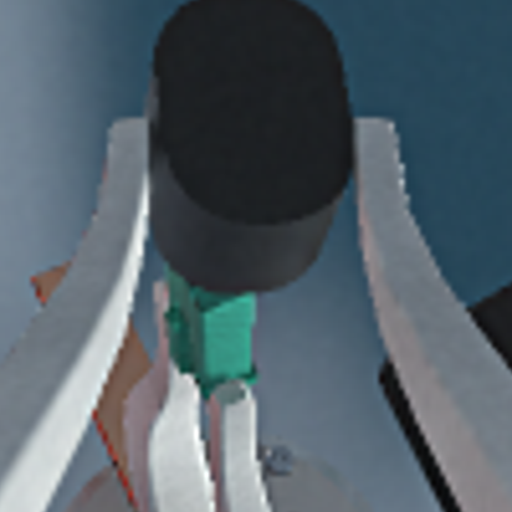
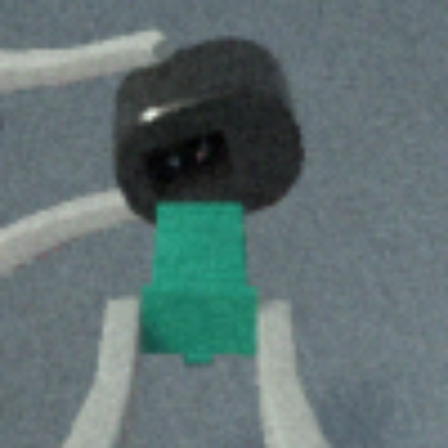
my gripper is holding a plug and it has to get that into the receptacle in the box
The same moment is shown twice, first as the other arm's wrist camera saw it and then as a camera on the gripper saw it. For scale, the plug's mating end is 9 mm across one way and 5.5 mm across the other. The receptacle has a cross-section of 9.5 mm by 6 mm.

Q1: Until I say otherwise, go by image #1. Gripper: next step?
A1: Tilt the plug's tail end 6° left, pivoting on its tip. Roll it 17° counterclockwise, as seen from its tail end. Shift the plug 1.7 mm right. Then push it straight in.
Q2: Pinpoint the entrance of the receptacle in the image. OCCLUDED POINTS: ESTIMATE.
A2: (241,207)
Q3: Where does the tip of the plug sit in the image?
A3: (207,260)
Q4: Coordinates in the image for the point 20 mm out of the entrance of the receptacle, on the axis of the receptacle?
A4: (217,290)
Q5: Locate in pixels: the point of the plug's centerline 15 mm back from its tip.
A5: (209,316)
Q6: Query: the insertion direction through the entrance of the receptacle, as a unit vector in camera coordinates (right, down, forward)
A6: [0.12, -0.43, -0.90]
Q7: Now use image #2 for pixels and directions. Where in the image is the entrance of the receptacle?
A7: (188,164)
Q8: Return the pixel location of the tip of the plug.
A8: (200,228)
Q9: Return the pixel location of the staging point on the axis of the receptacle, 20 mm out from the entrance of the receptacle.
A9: (195,247)
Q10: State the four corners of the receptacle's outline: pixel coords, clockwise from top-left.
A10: (139,152), (221,128), (236,175), (155,199)
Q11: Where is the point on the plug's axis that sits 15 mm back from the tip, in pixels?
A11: (199,282)
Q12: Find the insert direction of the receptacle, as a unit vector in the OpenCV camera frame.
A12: [-0.06, -0.49, 0.87]
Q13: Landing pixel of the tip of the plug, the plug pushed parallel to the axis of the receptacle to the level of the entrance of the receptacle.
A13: (195,176)
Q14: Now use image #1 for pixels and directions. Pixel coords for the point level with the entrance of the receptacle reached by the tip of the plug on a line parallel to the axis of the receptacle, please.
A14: (221,206)
